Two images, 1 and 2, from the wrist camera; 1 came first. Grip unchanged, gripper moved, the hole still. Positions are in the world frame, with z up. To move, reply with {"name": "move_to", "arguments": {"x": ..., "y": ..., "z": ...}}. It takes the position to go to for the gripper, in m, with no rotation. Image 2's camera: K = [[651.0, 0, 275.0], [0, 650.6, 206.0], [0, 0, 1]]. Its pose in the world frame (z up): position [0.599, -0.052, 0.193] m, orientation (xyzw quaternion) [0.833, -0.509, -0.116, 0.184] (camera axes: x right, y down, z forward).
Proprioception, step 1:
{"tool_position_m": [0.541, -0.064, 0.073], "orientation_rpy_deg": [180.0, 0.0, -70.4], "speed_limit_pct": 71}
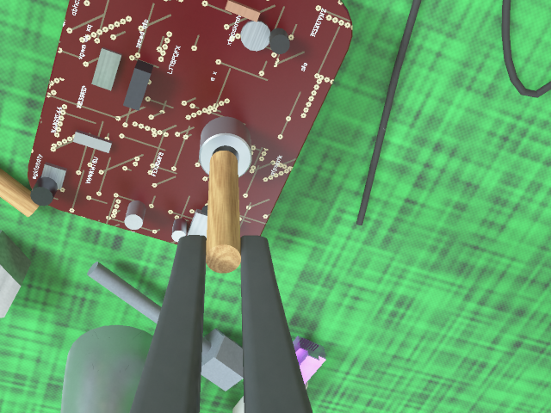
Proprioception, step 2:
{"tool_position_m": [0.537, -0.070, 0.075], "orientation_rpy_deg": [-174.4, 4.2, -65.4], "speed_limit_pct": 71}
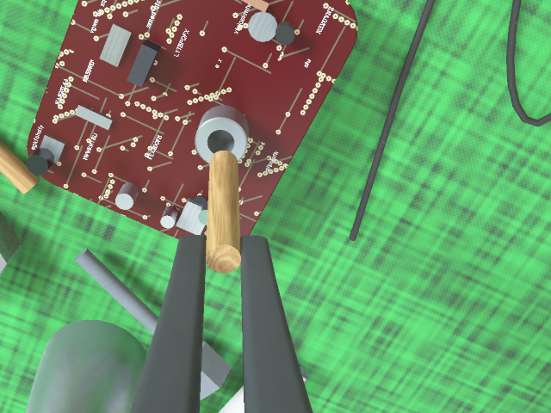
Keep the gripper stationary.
{"name": "move_to", "arguments": {"x": 0.537, "y": -0.070, "z": 0.075}}
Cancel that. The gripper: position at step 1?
[0.541, -0.064, 0.073]
